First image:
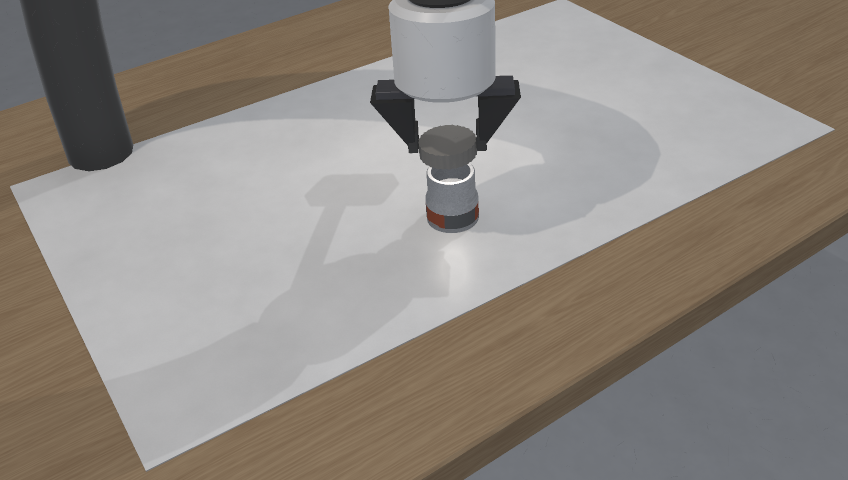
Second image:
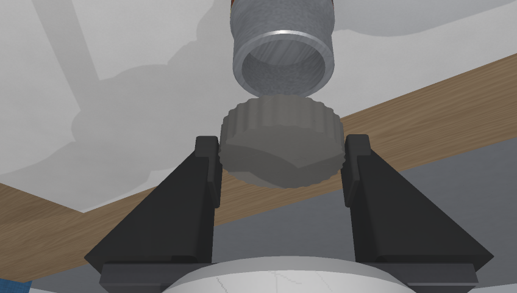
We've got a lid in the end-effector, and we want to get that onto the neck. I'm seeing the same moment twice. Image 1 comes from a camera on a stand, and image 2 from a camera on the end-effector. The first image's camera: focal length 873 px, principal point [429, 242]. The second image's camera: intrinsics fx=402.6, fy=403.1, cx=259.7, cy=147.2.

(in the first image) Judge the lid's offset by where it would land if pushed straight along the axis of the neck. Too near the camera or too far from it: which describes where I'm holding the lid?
Too near the camera.

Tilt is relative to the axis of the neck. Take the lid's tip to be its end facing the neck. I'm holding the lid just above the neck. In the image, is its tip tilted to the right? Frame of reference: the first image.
Yes

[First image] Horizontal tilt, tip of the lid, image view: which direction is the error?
Right

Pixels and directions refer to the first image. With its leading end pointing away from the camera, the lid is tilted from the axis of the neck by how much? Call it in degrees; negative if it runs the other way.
0
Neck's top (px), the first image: [450, 171]
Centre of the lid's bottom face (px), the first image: [448, 153]
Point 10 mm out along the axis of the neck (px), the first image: [450, 160]
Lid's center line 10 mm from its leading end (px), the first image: [447, 141]
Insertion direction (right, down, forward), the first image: [0.06, 0.78, 0.62]
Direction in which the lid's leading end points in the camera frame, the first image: [0.08, 0.78, 0.62]
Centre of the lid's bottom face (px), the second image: [281, 132]
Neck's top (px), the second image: [283, 70]
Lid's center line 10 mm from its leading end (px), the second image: [281, 156]
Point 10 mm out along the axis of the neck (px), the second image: [283, 92]
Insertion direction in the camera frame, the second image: [0.01, -0.85, 0.53]
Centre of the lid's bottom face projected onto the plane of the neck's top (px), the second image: [280, 85]
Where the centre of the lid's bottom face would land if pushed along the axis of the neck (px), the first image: [449, 177]

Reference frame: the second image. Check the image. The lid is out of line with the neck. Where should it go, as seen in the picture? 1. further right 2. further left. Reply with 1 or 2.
1

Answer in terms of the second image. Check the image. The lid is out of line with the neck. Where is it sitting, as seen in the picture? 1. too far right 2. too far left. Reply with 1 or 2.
2
